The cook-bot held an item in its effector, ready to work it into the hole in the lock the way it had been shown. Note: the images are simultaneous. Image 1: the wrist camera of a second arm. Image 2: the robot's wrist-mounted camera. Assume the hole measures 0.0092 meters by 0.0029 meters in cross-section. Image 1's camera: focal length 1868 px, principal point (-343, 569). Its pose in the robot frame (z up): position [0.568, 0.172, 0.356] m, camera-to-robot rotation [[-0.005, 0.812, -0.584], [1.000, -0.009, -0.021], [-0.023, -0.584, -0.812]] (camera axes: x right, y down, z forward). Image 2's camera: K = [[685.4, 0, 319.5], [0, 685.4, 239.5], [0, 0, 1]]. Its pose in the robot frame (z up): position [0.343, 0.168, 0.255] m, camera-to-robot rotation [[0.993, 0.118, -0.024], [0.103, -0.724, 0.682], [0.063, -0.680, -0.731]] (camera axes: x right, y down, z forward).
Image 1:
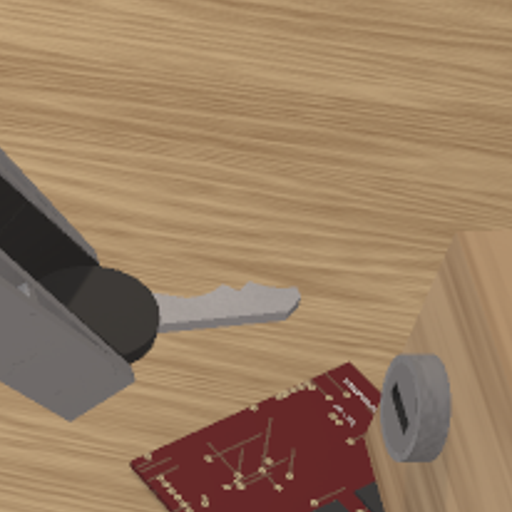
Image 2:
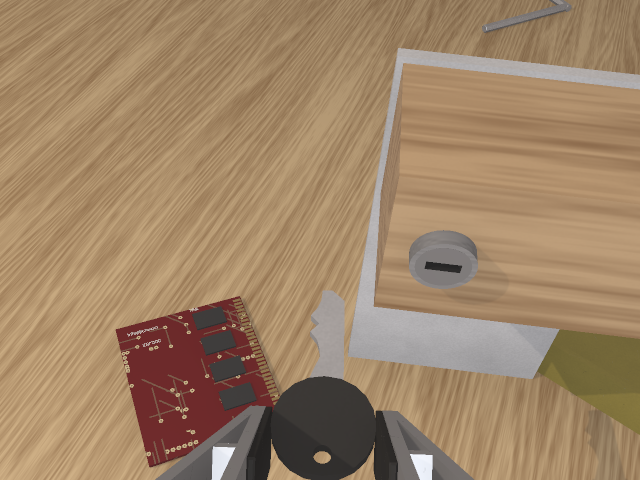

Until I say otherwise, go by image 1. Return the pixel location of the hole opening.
(399, 408)

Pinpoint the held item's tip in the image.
(297, 297)

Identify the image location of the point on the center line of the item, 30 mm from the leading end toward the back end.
(122, 314)

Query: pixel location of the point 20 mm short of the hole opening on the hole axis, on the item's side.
(274, 409)

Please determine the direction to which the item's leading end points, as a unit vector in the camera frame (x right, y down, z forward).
[1.00, -0.10, -0.02]

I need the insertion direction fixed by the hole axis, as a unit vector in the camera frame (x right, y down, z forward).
[1.00, -0.01, -0.02]

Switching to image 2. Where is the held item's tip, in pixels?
(327, 293)

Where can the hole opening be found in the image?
(443, 267)

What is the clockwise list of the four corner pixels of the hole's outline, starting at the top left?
(426, 261), (462, 265), (460, 273), (424, 268)

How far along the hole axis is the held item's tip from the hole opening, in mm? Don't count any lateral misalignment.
10 mm

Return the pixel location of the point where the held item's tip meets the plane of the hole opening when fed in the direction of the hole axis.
(331, 263)

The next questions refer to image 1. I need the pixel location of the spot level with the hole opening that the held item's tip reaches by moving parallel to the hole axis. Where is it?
(355, 296)

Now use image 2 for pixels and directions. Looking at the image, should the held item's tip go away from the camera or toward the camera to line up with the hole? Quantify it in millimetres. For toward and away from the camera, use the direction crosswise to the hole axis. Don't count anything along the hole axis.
toward, 1 mm

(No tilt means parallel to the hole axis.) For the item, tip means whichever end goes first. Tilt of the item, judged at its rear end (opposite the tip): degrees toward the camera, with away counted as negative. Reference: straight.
-3°

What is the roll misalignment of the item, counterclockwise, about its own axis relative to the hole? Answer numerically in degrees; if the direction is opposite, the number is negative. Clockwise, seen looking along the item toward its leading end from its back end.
3

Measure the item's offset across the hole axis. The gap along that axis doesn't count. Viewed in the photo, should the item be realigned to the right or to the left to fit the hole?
Right
